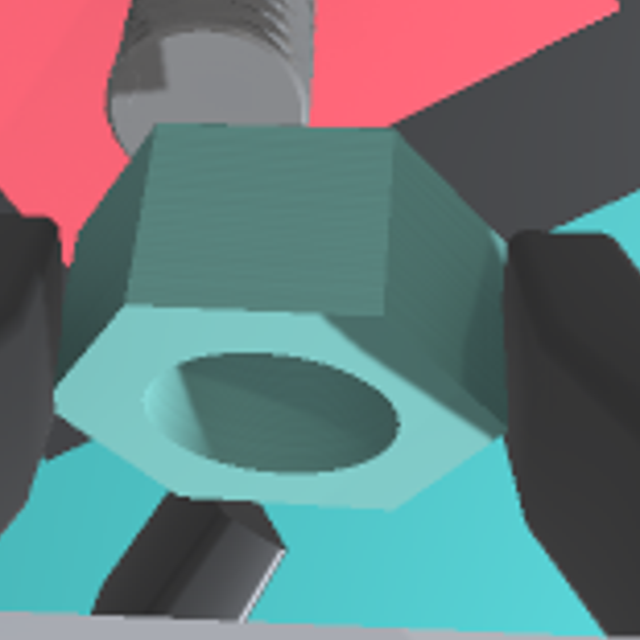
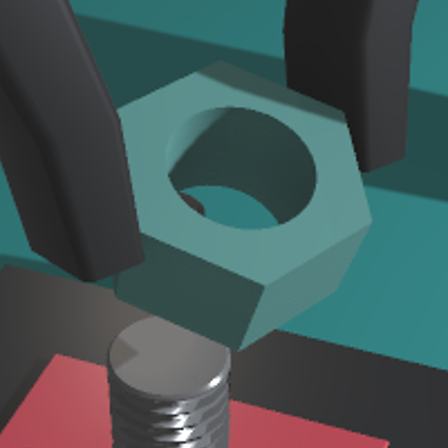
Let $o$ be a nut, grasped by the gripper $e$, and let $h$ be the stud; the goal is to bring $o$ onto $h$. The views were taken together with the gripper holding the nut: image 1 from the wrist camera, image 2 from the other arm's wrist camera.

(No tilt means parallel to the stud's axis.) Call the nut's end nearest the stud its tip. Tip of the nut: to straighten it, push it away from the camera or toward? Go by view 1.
Away

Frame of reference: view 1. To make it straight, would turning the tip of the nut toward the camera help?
No
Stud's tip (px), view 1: [206, 114]
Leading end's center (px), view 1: [289, 237]
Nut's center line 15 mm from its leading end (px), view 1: [272, 394]
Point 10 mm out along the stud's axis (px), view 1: [196, 173]
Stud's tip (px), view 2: [168, 353]
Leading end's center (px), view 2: [217, 241]
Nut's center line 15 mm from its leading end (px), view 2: [238, 175]
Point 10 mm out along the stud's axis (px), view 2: [167, 303]
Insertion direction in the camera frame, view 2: [0.01, 0.71, 0.70]
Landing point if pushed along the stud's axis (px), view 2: [216, 334]
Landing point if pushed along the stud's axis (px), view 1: [297, 124]

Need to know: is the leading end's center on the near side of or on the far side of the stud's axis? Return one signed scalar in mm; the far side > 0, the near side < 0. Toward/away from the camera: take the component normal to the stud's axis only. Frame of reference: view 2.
4.4

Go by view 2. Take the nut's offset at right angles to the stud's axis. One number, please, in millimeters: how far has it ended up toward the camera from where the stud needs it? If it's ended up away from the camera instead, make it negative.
-4.4 mm
